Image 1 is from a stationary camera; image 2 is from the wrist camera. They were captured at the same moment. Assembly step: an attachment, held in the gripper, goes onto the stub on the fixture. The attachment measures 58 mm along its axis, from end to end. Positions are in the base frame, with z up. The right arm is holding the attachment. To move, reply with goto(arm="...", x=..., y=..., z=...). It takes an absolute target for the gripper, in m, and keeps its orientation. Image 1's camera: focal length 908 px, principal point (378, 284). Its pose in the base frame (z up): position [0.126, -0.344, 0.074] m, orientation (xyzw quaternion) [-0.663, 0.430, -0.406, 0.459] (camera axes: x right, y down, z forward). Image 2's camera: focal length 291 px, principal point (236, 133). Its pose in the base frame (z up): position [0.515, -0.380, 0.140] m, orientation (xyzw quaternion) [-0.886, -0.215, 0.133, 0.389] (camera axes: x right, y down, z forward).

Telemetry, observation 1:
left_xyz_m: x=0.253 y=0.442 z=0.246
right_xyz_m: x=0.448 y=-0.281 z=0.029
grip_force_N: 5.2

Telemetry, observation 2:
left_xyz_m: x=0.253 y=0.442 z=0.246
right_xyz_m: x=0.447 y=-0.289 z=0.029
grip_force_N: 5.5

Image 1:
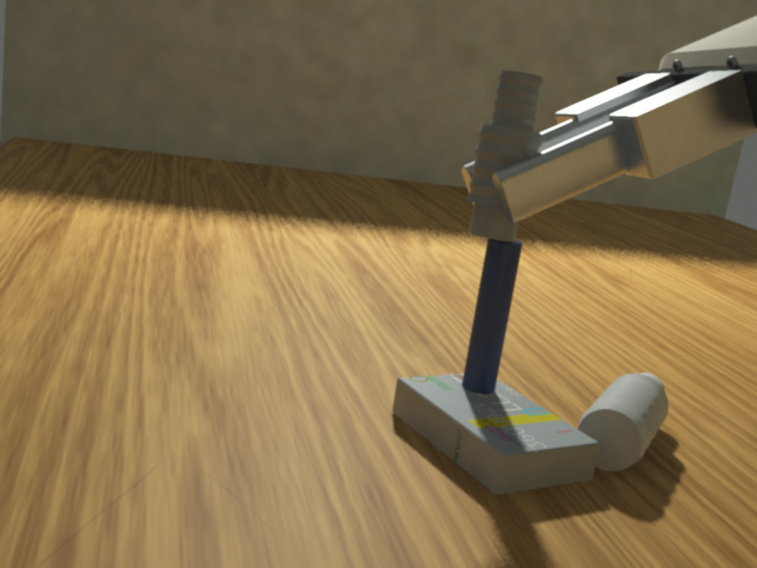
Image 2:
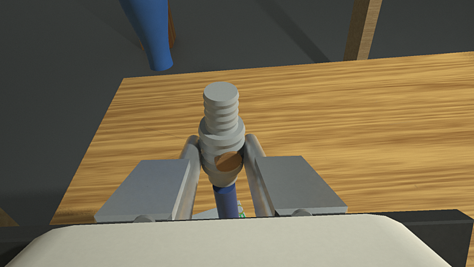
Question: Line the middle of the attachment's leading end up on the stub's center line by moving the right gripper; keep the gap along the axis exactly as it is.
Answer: goto(arm="right", x=0.450, y=-0.294, z=0.029)
